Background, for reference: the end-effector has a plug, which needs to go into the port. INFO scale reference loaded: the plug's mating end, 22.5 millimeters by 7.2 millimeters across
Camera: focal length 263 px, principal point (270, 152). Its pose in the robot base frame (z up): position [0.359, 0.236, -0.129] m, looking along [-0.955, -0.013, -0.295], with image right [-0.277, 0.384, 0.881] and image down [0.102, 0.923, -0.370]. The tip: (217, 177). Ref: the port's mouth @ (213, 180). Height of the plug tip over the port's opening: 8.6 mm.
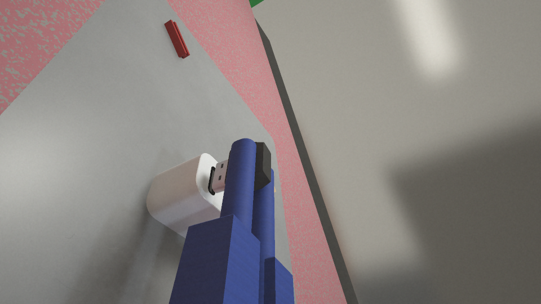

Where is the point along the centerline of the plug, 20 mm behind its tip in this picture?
(245, 168)
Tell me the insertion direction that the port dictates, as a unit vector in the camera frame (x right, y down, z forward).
[-0.88, 0.37, 0.30]
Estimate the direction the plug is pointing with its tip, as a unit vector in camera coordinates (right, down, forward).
[-0.91, 0.31, 0.28]
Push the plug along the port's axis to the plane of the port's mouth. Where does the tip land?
(205, 182)
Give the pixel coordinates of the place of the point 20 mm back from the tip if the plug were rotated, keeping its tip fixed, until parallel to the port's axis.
(244, 166)
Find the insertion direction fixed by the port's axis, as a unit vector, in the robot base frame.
[0.00, 0.00, -1.00]
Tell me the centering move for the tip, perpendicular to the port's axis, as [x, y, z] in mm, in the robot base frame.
[-9.2, 0.6, 0.0]
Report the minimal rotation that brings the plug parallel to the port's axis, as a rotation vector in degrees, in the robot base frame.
[4, 1, 0]
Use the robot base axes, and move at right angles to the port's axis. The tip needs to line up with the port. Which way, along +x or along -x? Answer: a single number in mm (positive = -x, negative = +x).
9.2
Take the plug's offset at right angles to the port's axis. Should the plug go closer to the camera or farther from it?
Farther
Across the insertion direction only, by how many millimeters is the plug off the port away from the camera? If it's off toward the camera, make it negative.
-9.2 mm
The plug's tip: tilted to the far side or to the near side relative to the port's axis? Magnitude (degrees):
1° to the near side
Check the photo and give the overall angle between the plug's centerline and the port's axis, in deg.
4
